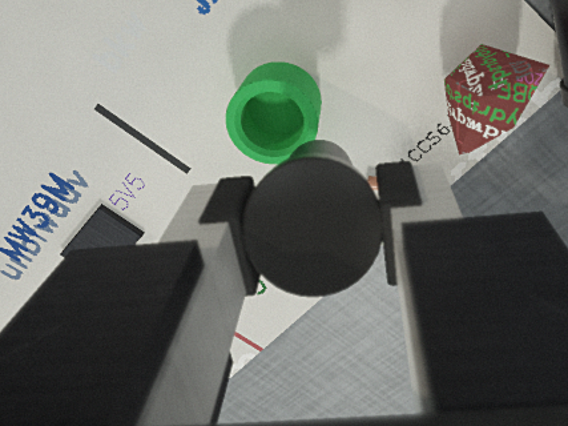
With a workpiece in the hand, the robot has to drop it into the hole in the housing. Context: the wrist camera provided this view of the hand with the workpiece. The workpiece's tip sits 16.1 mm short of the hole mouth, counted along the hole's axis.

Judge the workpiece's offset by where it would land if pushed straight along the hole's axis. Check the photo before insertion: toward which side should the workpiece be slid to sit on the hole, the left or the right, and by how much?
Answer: The left, 22.4 mm
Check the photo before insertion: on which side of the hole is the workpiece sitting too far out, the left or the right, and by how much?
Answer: The right, 22.4 mm
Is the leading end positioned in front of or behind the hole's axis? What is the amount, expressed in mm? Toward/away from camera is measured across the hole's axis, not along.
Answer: 7.5 mm behind
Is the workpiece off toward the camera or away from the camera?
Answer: away from the camera
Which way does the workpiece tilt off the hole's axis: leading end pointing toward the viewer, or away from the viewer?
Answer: away
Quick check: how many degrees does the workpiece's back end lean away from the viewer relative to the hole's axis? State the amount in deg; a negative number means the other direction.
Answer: -22
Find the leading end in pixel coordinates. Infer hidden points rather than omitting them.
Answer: [319, 173]
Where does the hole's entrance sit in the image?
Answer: [271, 124]
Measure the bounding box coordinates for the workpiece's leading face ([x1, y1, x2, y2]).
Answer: [289, 143, 348, 202]
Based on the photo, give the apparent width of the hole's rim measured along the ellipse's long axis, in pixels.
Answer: 65
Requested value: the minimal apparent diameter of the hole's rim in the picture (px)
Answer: 58
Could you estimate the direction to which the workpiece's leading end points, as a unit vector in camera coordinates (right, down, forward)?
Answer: [-0.02, -0.02, 1.00]
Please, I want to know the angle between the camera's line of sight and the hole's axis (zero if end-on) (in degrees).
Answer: 26
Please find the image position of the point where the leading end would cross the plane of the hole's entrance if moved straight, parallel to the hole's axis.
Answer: [321, 153]
